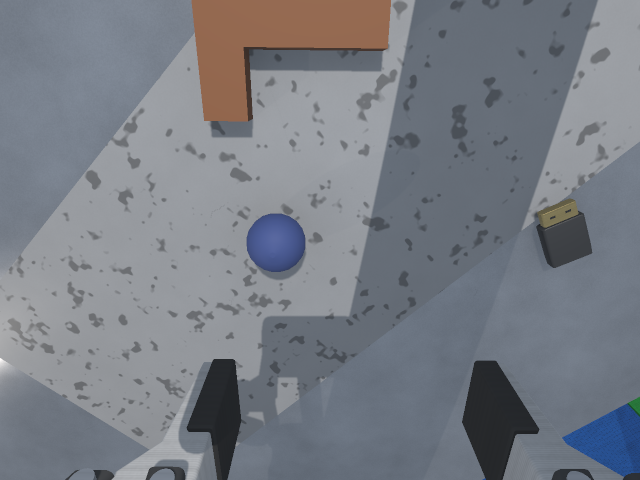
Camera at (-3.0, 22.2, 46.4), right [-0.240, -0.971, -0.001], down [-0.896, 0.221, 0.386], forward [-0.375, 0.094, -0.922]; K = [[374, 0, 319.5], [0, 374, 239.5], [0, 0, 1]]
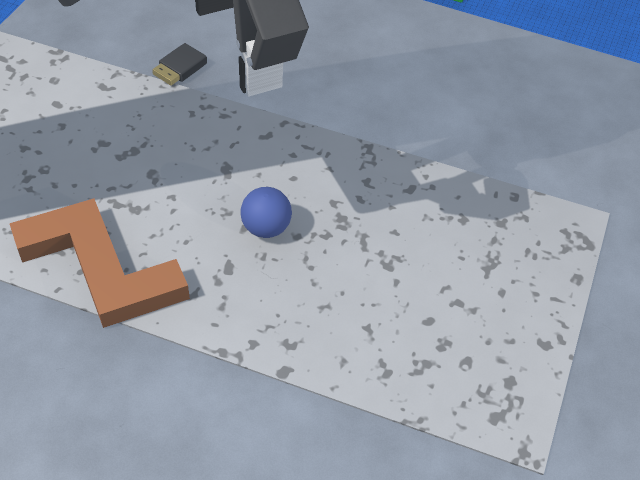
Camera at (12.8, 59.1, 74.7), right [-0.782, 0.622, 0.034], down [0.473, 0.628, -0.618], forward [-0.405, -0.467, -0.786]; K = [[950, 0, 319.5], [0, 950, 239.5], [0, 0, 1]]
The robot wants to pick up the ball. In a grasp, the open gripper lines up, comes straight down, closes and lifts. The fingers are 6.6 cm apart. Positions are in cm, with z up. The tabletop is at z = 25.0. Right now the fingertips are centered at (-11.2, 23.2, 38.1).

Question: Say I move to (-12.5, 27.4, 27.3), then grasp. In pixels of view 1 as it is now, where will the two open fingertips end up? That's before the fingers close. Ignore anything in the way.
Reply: (214, 280) and (329, 280)

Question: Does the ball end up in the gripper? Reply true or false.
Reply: false

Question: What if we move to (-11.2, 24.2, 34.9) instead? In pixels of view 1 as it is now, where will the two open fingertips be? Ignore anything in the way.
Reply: (231, 330) and (410, 331)

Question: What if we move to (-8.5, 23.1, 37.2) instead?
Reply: (216, 295) and (449, 296)

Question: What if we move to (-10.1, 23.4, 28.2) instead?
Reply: (267, 232) and (393, 233)
